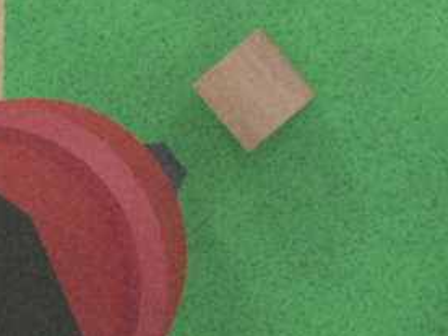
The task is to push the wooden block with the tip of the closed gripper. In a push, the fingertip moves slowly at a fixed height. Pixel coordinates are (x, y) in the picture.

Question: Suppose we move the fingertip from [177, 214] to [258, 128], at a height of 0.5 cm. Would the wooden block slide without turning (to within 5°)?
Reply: No
